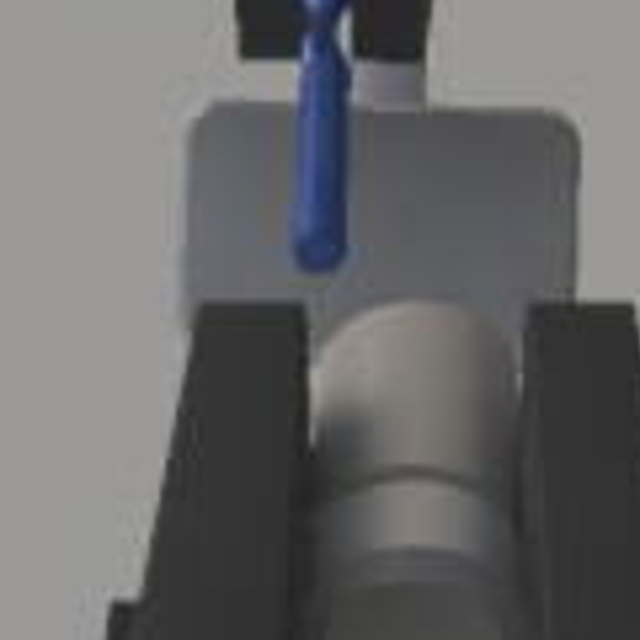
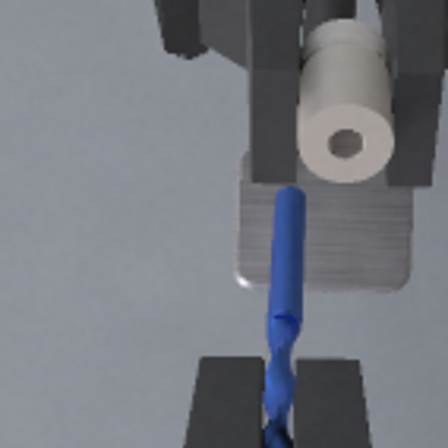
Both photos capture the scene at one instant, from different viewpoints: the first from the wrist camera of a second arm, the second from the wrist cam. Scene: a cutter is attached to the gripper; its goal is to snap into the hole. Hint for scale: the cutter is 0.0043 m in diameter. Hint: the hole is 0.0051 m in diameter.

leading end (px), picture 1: (317, 256)
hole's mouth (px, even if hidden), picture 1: (418, 378)
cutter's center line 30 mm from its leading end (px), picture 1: (326, 46)
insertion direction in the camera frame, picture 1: [-0.02, 0.69, -0.72]
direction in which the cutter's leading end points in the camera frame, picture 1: [0.00, 0.66, -0.75]
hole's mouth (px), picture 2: (346, 144)
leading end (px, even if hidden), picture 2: (290, 197)
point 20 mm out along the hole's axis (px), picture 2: (348, 232)
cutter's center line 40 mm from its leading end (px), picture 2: (280, 403)
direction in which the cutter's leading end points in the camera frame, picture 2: [0.05, -0.71, 0.71]
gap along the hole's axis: 20.2 mm
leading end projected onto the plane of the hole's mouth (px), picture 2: (292, 110)
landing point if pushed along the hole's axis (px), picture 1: (305, 438)
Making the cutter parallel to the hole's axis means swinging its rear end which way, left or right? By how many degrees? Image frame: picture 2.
right, 1 degree
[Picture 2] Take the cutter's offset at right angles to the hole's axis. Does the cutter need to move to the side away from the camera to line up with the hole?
Yes
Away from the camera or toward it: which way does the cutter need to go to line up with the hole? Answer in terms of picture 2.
away
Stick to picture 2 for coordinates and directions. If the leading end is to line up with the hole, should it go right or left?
right
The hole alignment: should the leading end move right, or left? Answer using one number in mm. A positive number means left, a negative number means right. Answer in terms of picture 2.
-7.8
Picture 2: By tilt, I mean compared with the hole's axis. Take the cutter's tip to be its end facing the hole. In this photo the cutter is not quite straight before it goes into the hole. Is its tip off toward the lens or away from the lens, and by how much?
Away from the lens, 3°
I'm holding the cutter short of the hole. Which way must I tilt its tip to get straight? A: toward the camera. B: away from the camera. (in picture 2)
A
